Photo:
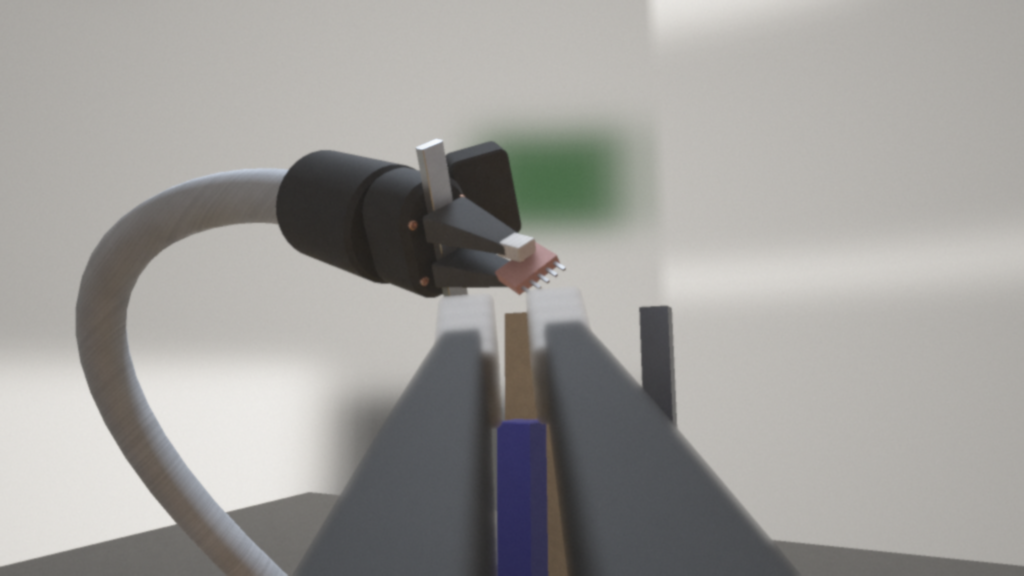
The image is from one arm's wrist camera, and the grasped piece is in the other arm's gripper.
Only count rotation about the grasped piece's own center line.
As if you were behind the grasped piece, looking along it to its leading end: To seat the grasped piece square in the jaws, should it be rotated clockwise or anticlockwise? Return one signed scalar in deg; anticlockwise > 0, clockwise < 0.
17.7

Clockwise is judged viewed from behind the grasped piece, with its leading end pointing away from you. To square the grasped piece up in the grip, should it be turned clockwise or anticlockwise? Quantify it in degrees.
Anticlockwise, 17.7 degrees

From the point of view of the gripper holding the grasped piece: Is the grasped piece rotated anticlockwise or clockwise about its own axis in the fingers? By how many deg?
Clockwise, 17.7 degrees

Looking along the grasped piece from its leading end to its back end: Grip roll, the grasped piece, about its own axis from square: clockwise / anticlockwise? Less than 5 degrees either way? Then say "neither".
Anticlockwise
